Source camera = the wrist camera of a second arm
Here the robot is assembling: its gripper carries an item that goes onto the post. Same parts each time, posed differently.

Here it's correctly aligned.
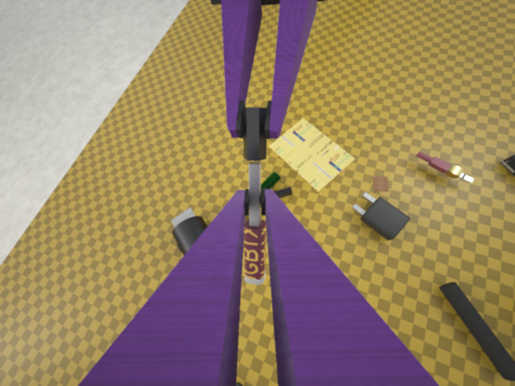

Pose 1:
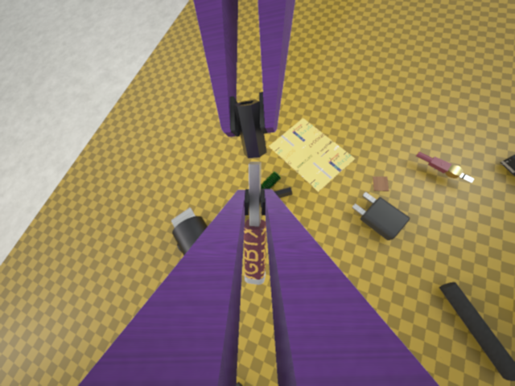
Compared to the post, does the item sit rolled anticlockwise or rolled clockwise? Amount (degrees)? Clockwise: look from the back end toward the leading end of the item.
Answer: 0.0°
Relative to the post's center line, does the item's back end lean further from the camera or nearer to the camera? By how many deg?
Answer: 11.7° nearer
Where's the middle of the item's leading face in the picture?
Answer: (255, 153)
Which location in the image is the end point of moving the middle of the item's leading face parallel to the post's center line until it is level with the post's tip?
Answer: (255, 163)
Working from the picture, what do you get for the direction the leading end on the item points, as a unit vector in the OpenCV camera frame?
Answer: [0.16, 0.82, 0.55]
